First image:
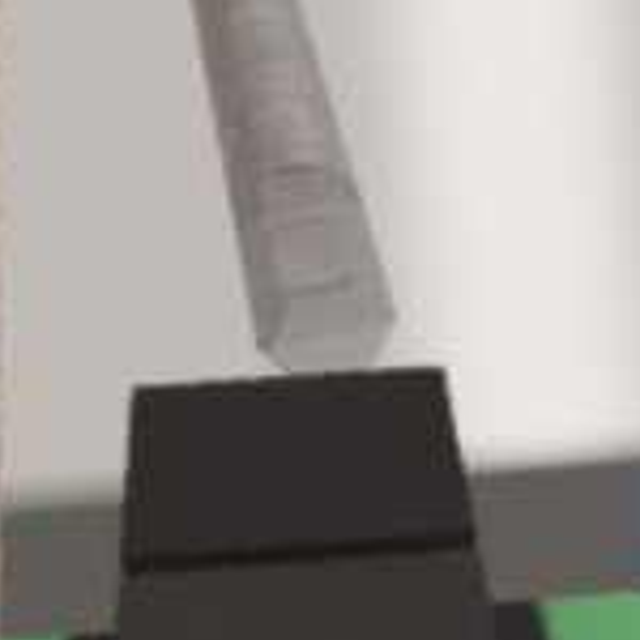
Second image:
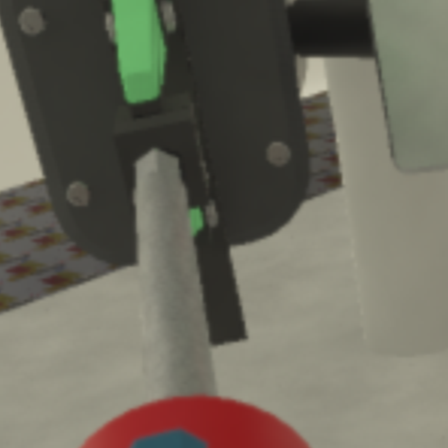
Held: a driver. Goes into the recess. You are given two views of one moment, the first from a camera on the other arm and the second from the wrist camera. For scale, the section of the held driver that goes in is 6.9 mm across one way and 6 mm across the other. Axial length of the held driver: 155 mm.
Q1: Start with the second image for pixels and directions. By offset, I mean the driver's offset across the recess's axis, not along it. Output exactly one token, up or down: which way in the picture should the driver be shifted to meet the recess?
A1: down
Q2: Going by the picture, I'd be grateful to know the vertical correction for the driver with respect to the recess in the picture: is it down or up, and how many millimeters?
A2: Down, 2.0 mm
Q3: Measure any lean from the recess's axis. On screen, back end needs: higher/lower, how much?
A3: Higher, 5°
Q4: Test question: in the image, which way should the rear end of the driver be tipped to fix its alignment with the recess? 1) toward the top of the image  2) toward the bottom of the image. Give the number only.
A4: 1
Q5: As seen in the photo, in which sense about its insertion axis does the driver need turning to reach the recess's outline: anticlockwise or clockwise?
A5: anticlockwise
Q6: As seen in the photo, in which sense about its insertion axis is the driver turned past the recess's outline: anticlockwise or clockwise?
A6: clockwise
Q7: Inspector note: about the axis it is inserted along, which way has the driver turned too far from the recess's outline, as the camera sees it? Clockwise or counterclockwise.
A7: clockwise
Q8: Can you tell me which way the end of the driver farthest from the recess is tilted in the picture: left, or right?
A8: Right
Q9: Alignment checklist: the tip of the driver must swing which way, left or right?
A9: right
